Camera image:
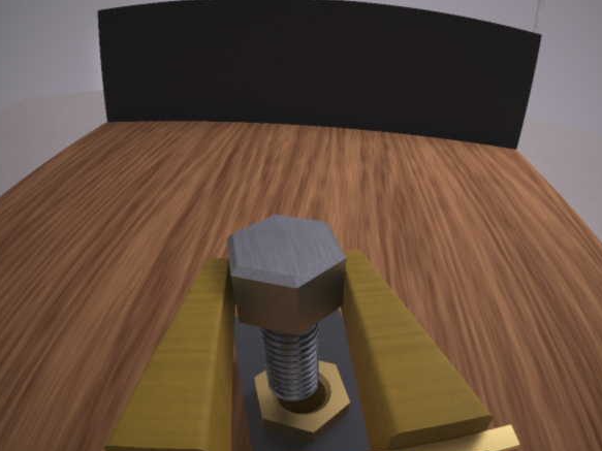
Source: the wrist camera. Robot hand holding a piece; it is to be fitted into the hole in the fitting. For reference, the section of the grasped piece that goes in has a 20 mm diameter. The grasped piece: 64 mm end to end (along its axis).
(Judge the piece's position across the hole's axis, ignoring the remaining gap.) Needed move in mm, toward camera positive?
-3.5 mm
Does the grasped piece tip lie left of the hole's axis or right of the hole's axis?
Left
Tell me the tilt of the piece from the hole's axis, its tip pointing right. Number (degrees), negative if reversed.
3.0
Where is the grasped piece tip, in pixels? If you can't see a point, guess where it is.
(293, 381)
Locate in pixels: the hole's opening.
(301, 390)
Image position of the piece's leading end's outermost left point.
(270, 381)
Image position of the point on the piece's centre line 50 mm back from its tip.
(285, 281)
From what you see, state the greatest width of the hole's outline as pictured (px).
50 px
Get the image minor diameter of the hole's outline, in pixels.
40 px
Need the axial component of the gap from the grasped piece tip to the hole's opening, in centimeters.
1.08 cm
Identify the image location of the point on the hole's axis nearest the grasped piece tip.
(301, 374)
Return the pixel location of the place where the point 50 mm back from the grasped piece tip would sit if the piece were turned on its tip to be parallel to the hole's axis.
(294, 281)
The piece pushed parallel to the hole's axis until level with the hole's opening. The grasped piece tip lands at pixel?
(293, 397)
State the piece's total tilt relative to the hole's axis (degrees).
3.0 deg
